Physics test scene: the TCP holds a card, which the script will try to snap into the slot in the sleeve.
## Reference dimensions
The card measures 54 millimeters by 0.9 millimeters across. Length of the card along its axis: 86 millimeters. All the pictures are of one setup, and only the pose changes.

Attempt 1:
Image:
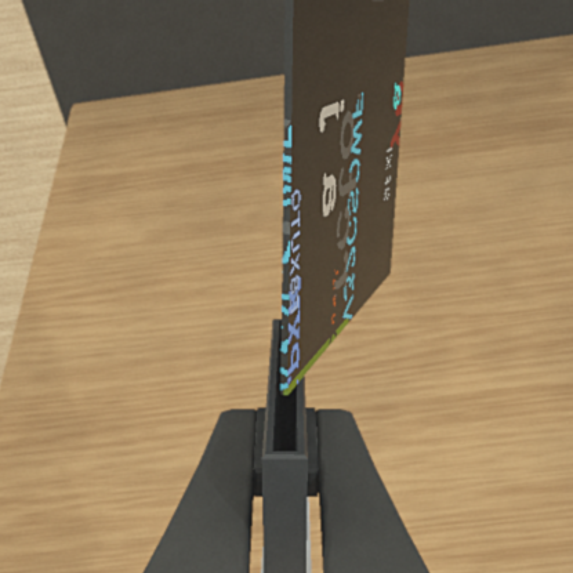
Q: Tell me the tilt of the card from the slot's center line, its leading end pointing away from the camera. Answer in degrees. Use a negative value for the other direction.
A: 4
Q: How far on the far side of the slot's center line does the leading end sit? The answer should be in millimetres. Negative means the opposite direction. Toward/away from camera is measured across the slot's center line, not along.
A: 0
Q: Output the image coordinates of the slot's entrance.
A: [286, 373]
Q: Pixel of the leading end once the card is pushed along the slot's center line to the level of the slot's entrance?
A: [343, 374]
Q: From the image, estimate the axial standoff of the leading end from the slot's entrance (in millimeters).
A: 8

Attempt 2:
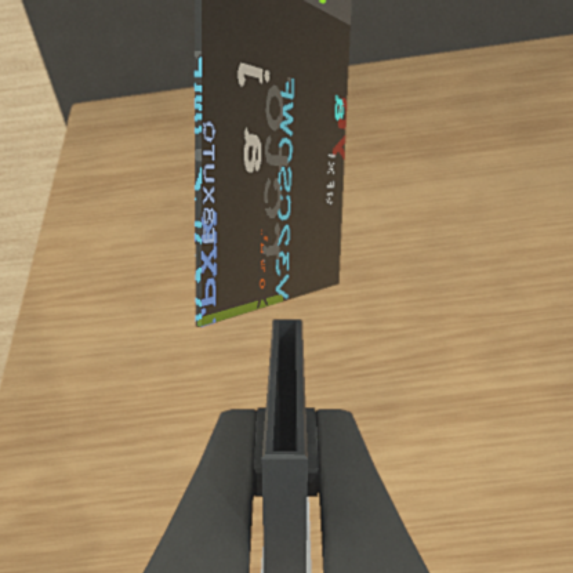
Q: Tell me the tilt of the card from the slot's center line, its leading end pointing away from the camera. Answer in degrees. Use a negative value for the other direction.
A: -8
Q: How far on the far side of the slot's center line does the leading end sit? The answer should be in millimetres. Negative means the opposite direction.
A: 5
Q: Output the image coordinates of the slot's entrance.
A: [286, 373]
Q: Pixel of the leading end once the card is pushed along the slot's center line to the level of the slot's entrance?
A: [280, 363]
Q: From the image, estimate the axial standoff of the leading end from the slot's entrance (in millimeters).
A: 10

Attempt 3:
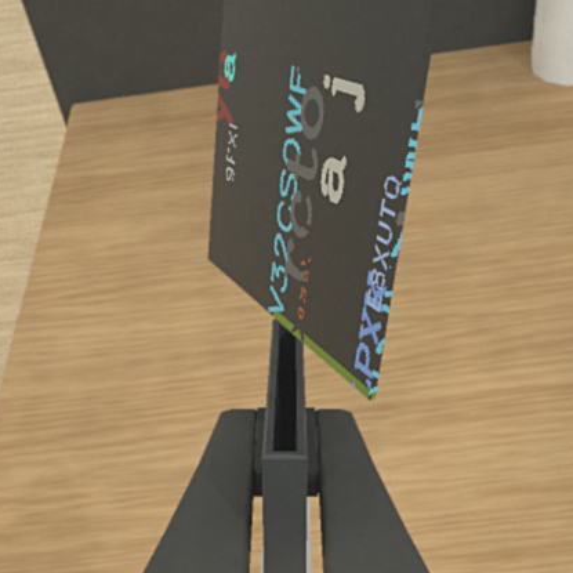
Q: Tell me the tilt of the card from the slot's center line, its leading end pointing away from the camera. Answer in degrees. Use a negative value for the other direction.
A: 3
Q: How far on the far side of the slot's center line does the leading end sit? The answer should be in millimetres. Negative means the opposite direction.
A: -9
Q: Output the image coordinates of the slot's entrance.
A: [286, 373]
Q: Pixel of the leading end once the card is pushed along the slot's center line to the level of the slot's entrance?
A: [276, 395]
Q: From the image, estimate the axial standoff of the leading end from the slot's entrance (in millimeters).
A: 12

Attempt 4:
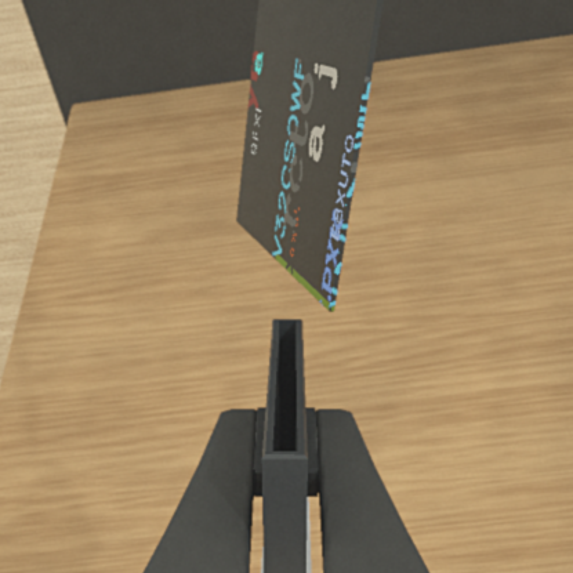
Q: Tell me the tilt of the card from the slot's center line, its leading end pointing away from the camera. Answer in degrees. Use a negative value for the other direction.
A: 2
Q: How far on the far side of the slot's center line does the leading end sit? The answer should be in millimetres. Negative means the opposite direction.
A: 23
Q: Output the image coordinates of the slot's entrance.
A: [286, 373]
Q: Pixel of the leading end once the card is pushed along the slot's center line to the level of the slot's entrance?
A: [277, 327]
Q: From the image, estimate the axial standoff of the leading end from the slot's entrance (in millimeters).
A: 12

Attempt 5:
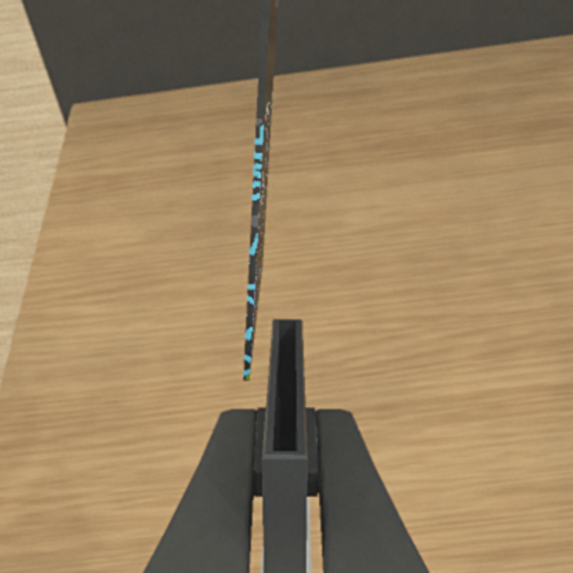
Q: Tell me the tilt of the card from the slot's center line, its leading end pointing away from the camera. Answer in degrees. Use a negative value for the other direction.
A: 3
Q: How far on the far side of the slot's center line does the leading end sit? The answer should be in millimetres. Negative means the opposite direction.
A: 7
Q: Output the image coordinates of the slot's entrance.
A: [286, 373]
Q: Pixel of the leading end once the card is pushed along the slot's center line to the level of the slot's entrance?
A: [255, 358]
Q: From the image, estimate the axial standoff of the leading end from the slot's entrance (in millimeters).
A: 8

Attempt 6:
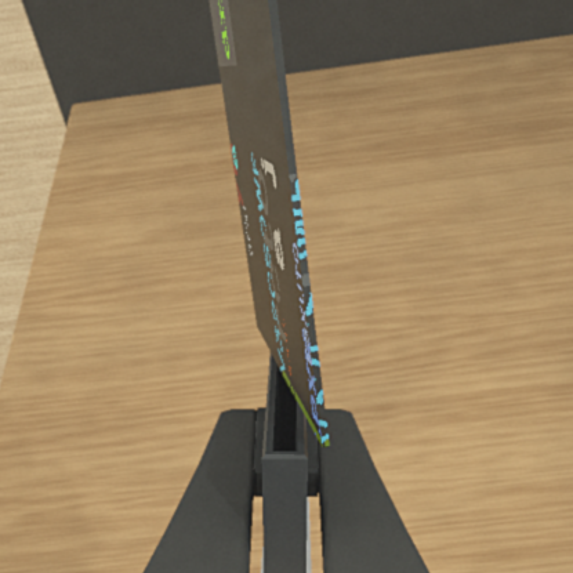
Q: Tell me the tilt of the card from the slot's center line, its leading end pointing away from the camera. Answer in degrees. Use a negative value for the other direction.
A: 0
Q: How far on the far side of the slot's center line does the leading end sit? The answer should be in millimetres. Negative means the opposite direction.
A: -3
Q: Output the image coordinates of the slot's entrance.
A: [286, 373]
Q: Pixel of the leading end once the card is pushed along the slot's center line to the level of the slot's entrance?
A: [286, 380]
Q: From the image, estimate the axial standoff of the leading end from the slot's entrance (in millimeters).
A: 1
